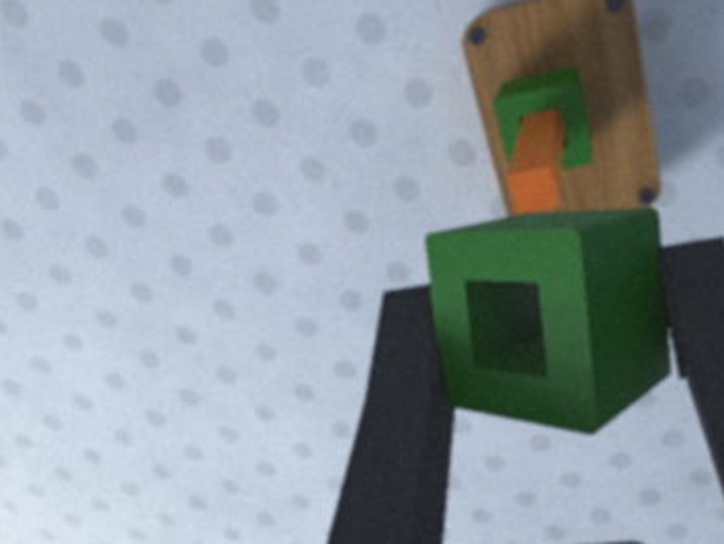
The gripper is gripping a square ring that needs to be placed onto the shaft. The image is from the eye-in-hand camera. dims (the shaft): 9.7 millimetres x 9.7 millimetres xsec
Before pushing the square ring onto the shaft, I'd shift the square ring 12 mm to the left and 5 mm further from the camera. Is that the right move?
No. Swing the square ring's back end 32° to the right and 13° further from the camera, pivoting on its leading end. Then make that move, and slide it straight on.
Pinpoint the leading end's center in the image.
(590, 290)
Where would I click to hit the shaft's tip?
(533, 190)
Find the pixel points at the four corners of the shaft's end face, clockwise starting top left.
(507, 175), (549, 166), (558, 206), (517, 214)
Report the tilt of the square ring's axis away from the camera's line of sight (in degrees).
33°
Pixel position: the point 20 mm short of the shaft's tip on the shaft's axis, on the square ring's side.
(526, 229)
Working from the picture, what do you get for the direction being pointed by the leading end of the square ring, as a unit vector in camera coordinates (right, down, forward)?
[0.62, -0.16, 0.77]
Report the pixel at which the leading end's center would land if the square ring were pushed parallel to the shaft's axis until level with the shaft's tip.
(587, 175)
